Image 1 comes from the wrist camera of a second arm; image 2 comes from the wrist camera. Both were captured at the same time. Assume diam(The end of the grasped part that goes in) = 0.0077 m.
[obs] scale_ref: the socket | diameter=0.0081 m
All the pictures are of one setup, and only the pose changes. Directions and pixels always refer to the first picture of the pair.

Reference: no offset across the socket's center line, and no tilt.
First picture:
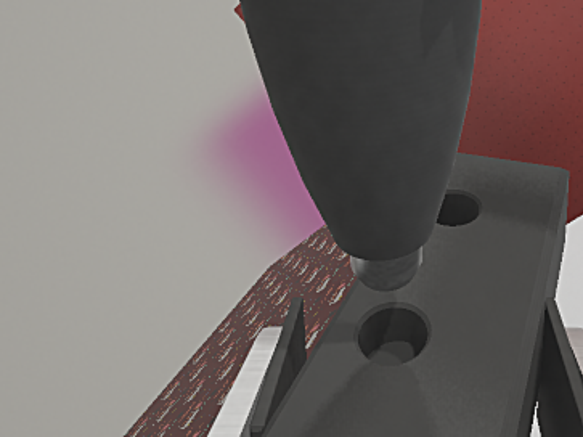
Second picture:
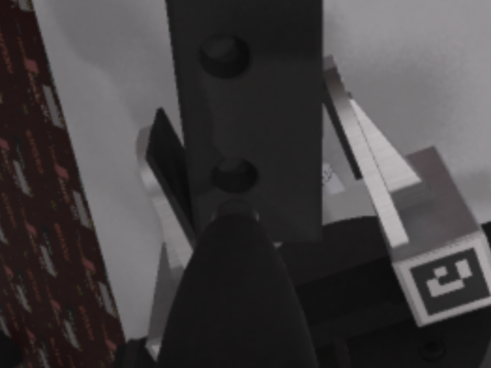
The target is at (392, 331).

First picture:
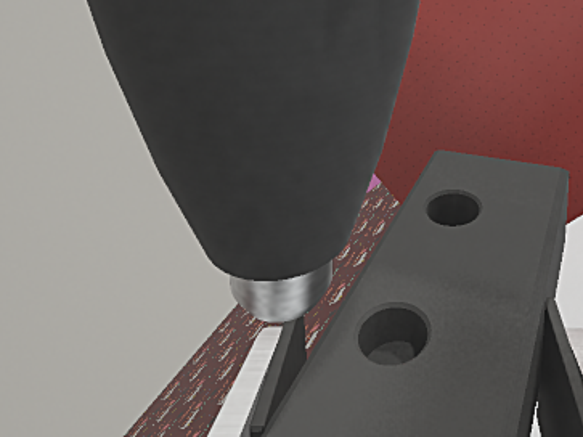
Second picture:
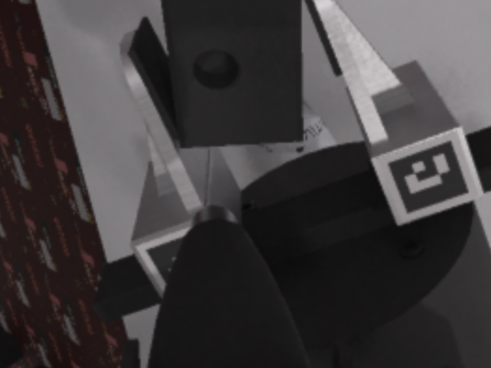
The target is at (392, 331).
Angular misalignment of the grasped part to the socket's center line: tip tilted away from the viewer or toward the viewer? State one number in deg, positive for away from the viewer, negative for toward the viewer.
1
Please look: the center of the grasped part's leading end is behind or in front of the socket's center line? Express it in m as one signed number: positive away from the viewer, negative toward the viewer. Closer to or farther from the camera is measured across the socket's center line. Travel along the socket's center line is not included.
-0.013
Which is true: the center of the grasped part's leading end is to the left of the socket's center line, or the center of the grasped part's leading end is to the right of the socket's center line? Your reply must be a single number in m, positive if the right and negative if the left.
-0.009

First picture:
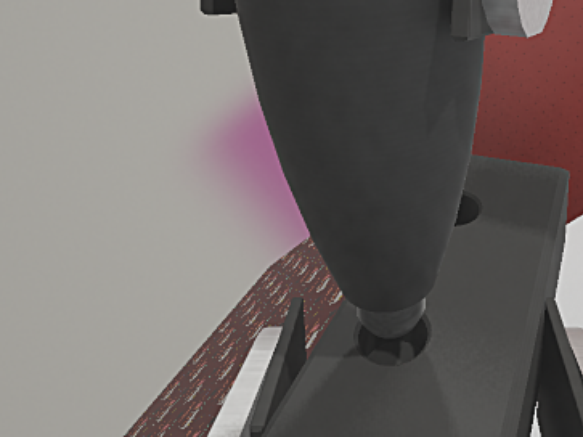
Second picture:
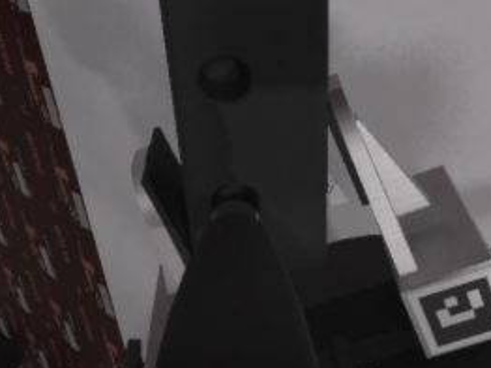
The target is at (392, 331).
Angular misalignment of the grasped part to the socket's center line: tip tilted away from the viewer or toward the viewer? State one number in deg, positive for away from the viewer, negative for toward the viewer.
0
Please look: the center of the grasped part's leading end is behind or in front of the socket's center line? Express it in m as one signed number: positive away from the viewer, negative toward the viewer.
0.000
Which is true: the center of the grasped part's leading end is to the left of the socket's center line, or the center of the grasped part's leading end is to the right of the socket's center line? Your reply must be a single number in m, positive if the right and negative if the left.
0.000
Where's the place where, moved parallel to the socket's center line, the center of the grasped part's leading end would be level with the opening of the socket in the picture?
(392, 331)

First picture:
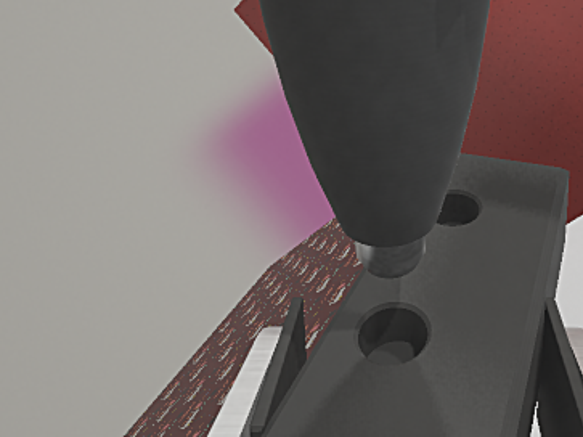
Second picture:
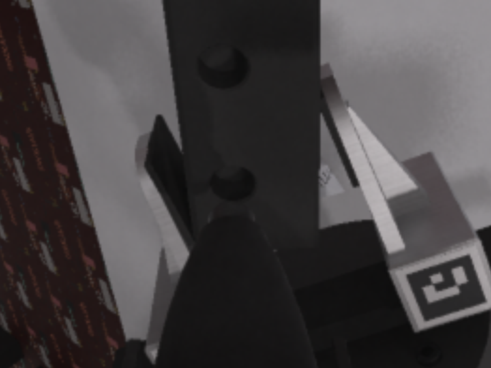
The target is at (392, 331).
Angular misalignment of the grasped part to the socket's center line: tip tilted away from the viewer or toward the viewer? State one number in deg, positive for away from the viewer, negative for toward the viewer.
0
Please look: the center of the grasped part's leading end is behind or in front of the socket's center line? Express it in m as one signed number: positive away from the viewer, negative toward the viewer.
0.002
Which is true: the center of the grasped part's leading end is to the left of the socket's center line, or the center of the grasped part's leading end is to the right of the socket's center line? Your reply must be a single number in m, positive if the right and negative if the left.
0.001
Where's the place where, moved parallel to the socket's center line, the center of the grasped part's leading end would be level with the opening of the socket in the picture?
(396, 320)
